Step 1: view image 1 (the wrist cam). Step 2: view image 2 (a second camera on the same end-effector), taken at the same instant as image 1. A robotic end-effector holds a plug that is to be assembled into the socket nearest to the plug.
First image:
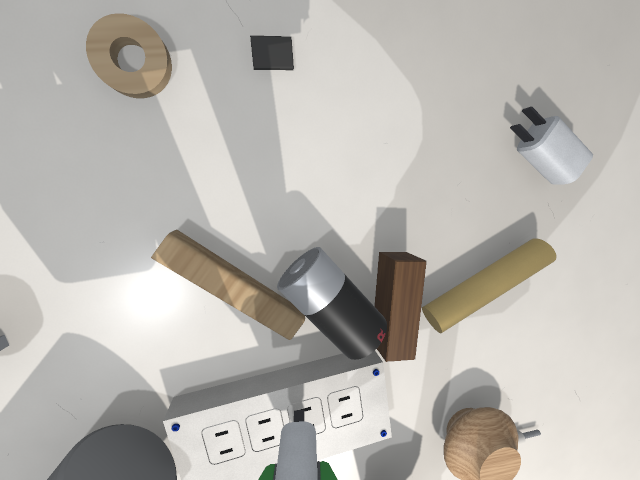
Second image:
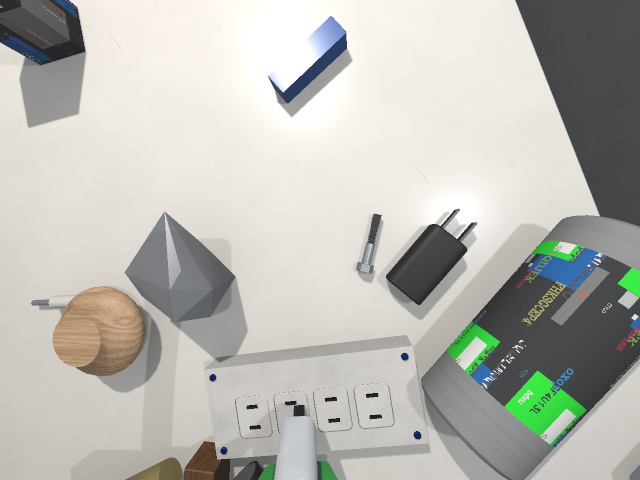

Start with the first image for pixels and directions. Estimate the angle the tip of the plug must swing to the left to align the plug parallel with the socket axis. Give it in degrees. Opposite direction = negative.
7.9
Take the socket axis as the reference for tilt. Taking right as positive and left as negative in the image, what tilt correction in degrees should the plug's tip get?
-7.9°
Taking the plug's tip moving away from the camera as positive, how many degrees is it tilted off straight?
6.2°
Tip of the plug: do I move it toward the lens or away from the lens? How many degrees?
Toward the lens, 6.2°
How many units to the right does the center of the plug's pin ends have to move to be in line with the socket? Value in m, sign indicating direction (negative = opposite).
0.0045
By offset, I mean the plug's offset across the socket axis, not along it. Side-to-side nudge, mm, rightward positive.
4.5 mm
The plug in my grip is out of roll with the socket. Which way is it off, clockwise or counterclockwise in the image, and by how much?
Clockwise, by 8.1°.
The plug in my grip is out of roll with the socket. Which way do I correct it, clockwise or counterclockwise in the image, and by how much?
Counterclockwise, by 8.1°.
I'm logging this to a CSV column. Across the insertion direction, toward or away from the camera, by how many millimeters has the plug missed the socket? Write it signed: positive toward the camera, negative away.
1.0
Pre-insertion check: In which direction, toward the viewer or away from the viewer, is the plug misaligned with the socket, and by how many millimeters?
Toward the viewer, 1.0 mm
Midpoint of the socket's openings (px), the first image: (306, 418)
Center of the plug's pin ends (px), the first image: (299, 420)
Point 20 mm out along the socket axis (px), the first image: (312, 447)
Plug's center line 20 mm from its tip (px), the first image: (298, 448)
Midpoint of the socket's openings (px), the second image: (292, 413)
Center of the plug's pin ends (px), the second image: (299, 415)
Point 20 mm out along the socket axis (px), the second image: (284, 436)
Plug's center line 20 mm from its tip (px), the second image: (298, 442)
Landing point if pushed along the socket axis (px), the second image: (299, 414)
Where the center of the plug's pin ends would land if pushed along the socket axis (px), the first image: (299, 419)
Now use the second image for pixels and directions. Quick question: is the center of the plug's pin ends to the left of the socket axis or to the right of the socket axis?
Right
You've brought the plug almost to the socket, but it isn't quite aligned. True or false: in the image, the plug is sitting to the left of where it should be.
False
